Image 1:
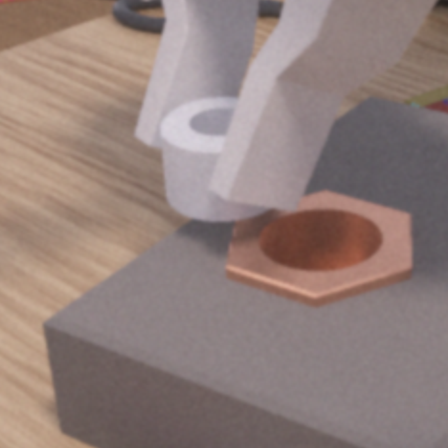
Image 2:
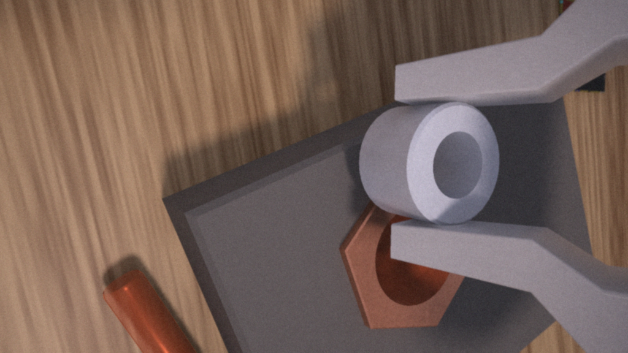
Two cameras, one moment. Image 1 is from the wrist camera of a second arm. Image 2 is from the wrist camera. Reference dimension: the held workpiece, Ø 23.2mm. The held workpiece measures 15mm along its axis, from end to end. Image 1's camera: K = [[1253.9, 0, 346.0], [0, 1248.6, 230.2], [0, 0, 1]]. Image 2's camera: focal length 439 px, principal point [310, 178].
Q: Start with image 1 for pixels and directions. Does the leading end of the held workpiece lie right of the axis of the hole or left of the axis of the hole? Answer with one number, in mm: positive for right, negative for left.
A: -17.9
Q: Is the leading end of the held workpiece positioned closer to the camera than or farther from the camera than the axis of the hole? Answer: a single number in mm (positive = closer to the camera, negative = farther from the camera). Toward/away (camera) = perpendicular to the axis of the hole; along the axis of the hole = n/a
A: -14.9
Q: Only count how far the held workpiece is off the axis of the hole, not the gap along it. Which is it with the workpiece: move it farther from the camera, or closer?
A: Move it closer to the camera, 14.9 mm.
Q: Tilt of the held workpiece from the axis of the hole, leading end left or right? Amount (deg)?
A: left, 1°
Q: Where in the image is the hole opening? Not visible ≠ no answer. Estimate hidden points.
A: [321, 238]
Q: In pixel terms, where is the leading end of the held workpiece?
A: [225, 191]
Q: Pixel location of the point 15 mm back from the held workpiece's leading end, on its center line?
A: [221, 123]
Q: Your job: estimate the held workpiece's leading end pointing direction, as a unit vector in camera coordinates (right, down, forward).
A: [0.01, 0.85, 0.52]
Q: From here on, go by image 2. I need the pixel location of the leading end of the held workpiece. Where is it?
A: [404, 160]
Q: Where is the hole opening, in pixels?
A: [416, 255]
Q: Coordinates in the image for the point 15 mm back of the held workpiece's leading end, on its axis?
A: [456, 165]
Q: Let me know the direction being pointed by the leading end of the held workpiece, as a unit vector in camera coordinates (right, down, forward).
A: [-0.46, -0.09, 0.88]
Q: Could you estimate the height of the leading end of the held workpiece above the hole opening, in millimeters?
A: 3.4 mm
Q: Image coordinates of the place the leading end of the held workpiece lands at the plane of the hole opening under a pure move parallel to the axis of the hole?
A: [393, 160]
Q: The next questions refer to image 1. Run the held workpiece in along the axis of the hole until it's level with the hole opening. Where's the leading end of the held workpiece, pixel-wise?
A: [226, 206]
